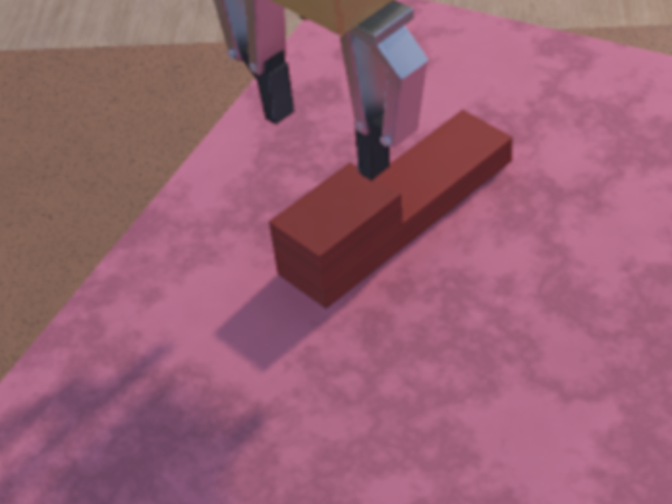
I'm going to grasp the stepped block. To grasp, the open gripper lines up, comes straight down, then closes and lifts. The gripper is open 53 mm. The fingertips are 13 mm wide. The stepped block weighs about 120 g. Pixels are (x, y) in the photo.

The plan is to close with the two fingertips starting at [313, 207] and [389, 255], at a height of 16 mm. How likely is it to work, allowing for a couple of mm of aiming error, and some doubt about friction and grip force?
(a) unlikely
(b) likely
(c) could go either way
b
